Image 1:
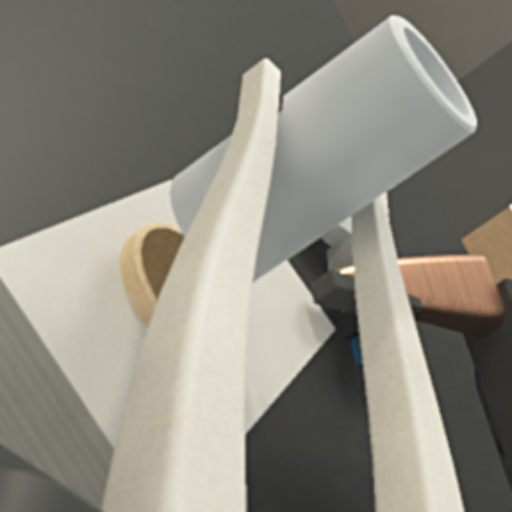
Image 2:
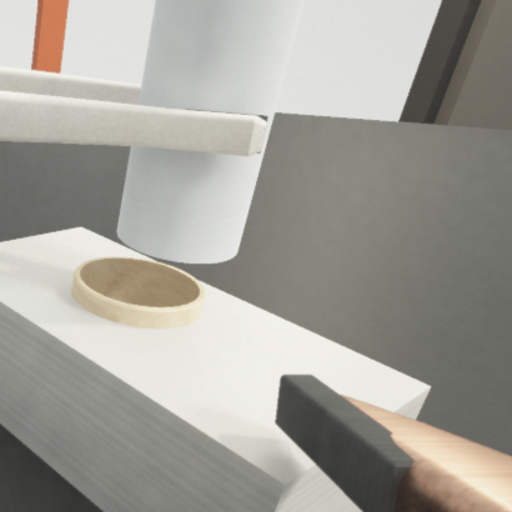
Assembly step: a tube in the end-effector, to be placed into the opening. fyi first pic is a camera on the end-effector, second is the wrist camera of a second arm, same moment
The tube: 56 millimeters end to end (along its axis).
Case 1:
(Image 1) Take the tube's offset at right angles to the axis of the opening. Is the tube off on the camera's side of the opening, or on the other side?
the other side
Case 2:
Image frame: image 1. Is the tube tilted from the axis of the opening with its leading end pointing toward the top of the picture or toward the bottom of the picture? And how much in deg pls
Up, 1°
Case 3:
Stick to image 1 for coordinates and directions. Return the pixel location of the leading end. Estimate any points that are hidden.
[215, 228]
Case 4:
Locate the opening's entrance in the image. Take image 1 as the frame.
[190, 284]
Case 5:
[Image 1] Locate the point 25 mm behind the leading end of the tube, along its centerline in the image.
[309, 161]
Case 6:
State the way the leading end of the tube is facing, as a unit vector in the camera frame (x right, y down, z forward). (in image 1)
[-0.77, 0.57, 0.27]
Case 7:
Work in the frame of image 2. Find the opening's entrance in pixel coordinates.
[139, 280]
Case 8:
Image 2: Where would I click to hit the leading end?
[176, 239]
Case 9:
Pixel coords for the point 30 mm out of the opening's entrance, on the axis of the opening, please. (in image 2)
[165, 149]
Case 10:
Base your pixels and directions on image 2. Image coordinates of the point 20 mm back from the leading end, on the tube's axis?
[195, 150]
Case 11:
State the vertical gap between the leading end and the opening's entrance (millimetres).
10 mm
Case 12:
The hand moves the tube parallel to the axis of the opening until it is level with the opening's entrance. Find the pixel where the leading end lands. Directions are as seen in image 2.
[167, 280]
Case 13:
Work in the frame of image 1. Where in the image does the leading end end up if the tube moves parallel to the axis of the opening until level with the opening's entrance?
[179, 255]
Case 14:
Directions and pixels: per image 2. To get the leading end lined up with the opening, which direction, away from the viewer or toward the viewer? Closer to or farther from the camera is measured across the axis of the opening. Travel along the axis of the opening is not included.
Toward
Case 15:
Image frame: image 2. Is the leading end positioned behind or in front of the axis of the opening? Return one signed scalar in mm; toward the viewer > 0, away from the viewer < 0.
-3
